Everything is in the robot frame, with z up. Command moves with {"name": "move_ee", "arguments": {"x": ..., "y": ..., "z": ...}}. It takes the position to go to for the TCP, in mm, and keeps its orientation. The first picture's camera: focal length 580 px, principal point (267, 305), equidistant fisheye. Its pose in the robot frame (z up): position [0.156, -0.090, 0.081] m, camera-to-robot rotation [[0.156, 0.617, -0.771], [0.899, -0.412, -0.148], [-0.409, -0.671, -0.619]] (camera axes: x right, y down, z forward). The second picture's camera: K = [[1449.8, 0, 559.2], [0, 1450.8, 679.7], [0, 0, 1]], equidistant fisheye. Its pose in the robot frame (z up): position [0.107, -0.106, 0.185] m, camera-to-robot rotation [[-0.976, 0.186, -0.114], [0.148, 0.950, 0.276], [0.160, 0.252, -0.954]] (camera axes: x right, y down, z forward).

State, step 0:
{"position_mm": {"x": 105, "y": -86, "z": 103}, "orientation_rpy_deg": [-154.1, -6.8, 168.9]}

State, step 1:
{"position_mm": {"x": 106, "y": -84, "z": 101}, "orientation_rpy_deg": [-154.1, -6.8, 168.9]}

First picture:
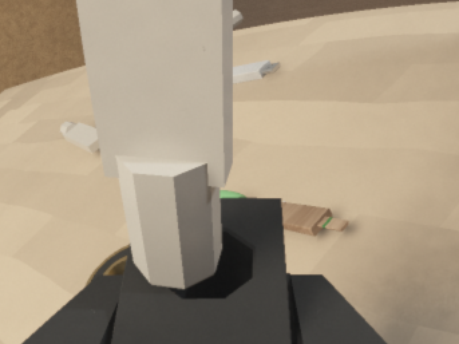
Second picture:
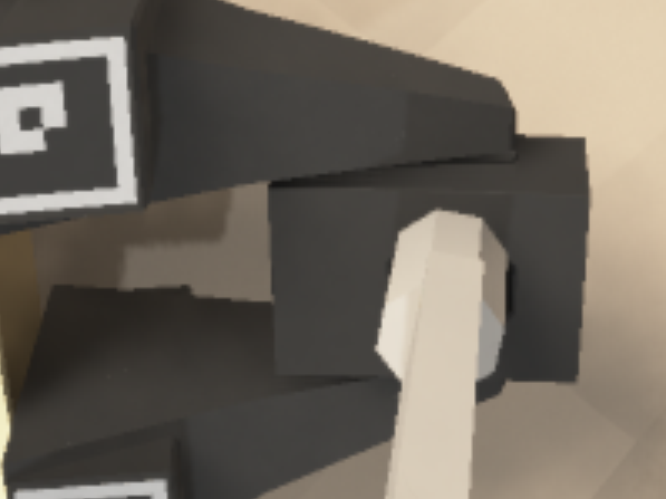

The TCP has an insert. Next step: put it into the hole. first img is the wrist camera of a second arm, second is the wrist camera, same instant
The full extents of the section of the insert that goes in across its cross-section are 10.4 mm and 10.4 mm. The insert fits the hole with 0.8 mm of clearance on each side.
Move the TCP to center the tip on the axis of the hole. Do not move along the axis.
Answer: {"name": "move_ee", "arguments": {"x": 106, "y": -81, "z": 100}}

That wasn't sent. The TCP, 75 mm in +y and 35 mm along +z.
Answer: {"name": "move_ee", "arguments": {"x": 106, "y": -9, "z": 136}}
